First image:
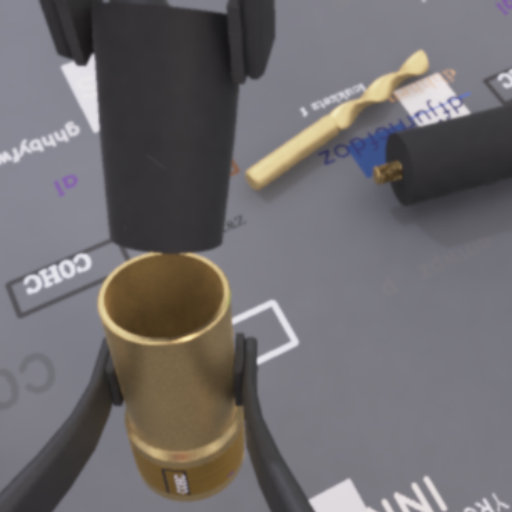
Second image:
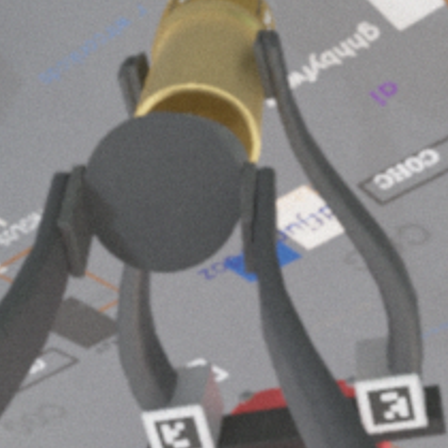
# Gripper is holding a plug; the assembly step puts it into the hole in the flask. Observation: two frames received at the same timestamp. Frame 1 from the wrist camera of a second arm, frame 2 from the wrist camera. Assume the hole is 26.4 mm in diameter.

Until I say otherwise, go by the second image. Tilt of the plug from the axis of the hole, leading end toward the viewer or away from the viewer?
Away

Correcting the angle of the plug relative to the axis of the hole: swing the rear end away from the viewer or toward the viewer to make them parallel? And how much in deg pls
25° away

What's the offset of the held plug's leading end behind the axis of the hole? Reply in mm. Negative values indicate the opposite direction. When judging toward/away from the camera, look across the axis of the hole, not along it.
-2

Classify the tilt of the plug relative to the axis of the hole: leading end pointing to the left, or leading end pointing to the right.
Right

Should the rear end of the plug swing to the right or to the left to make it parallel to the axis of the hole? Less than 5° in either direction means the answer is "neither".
Right

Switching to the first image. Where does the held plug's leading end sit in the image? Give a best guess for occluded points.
[167, 238]

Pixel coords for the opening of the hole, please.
[164, 293]

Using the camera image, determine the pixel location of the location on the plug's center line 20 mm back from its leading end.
[168, 136]

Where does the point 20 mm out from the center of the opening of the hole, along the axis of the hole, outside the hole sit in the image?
[152, 221]

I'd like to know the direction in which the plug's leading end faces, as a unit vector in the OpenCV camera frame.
[-0.08, 0.92, 0.38]

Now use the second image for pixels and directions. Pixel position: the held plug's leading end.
[196, 172]

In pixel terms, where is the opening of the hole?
[194, 144]

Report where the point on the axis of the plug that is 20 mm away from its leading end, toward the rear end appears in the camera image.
[181, 181]

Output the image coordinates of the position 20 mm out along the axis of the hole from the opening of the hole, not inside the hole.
[185, 191]

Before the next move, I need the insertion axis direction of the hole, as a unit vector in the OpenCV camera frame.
[0.01, -0.49, 0.87]

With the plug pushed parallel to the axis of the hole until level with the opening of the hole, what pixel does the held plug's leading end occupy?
[202, 138]

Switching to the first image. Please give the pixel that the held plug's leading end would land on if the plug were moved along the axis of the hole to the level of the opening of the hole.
[174, 290]
